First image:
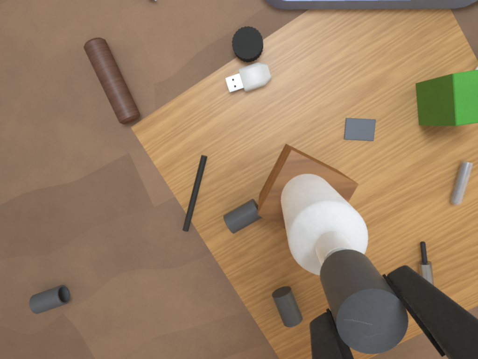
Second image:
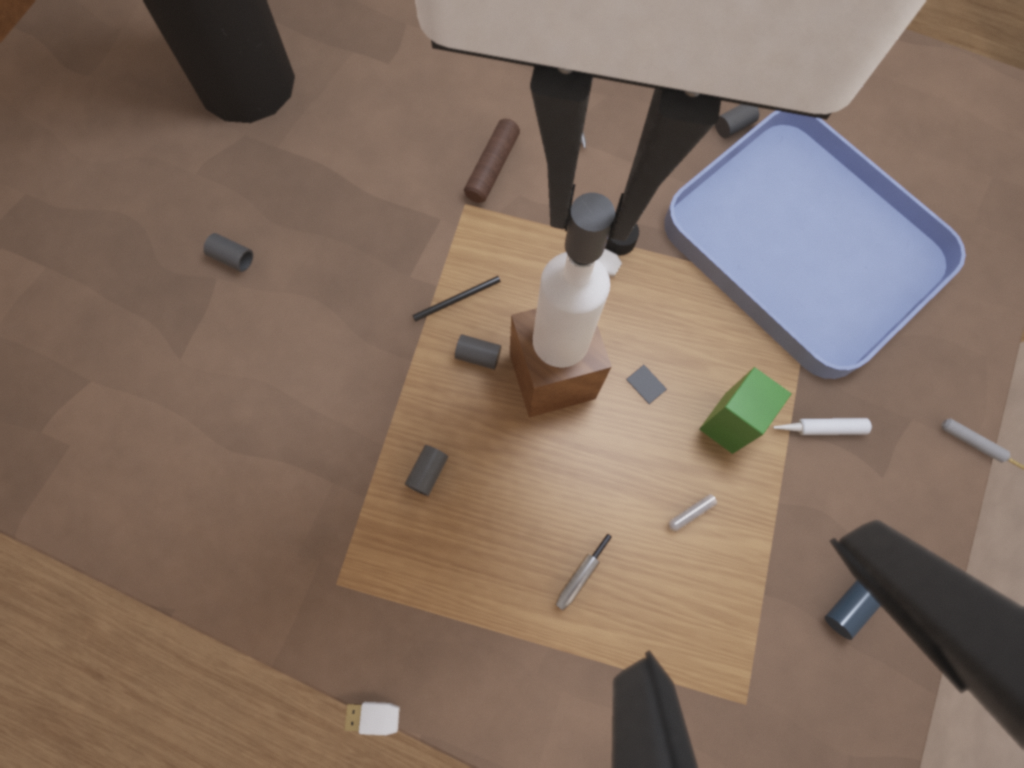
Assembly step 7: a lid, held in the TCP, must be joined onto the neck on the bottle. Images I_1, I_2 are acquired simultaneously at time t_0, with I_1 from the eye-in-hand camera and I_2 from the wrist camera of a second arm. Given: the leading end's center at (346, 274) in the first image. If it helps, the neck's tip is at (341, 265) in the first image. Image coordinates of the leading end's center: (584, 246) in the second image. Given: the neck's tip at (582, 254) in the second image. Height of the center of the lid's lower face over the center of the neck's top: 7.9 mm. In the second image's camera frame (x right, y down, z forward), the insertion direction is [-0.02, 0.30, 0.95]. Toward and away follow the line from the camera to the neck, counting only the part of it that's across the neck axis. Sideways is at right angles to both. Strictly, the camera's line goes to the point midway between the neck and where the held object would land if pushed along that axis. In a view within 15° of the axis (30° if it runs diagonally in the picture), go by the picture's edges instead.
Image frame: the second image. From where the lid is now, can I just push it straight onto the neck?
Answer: Yes. It's lined up and straight, so push it straight on.
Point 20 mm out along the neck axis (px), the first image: (355, 291)
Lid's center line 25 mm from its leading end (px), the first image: (368, 314)
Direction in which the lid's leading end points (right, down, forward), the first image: [0.07, -0.15, 0.99]
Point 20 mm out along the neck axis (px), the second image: (587, 232)
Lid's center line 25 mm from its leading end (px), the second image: (591, 216)
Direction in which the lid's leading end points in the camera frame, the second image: [-0.02, 0.30, 0.95]
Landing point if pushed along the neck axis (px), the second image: (582, 254)
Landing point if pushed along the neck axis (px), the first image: (341, 265)
